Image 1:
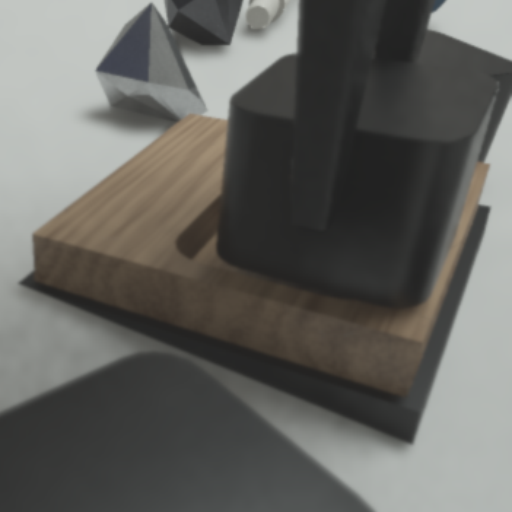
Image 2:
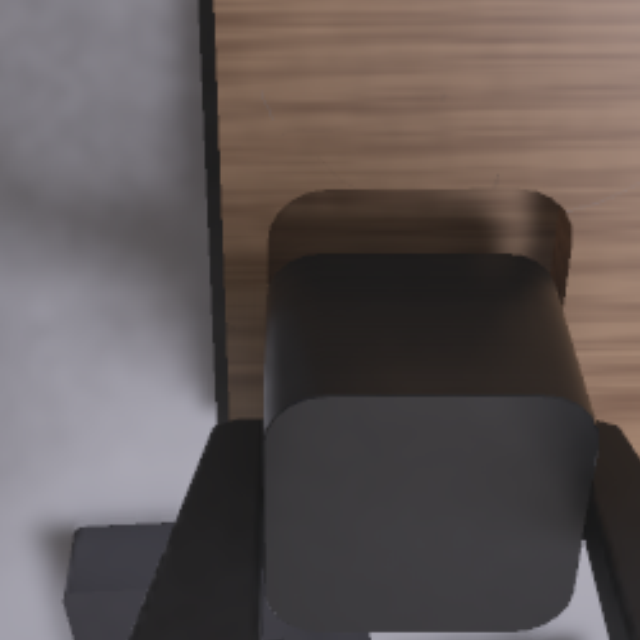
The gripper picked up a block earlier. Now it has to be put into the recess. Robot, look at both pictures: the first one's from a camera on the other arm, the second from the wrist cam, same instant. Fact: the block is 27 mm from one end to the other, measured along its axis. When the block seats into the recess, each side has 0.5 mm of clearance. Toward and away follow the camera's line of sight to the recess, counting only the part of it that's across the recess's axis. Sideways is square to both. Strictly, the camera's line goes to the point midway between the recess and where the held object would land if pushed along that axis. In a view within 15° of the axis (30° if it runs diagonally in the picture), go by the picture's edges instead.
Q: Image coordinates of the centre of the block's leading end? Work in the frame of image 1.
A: [336, 240]
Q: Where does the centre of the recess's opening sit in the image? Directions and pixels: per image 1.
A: [294, 233]
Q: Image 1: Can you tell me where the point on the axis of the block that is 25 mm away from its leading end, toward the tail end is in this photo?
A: [362, 101]
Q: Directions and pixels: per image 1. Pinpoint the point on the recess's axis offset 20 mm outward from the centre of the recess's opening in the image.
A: [310, 127]
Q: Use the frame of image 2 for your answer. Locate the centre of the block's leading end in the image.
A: [406, 370]
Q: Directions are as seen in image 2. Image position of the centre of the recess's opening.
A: [415, 317]
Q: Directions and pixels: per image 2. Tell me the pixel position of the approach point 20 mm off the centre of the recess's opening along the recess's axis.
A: [430, 422]
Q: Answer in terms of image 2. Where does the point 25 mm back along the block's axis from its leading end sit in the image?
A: [423, 510]
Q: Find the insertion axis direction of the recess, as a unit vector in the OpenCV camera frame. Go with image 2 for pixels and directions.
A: [0.00, -0.56, 0.83]
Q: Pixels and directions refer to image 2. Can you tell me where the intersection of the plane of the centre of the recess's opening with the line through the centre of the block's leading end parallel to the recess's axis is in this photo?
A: [405, 366]
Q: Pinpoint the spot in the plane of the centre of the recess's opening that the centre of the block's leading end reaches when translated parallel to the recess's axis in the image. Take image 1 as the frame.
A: [335, 245]
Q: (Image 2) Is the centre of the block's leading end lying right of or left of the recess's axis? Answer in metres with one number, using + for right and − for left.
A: -0.0019
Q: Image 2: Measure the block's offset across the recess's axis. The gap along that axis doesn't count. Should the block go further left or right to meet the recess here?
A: right
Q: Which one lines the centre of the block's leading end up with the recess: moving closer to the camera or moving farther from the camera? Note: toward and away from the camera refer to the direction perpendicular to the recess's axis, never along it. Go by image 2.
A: Closer
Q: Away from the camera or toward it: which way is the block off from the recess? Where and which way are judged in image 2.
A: away
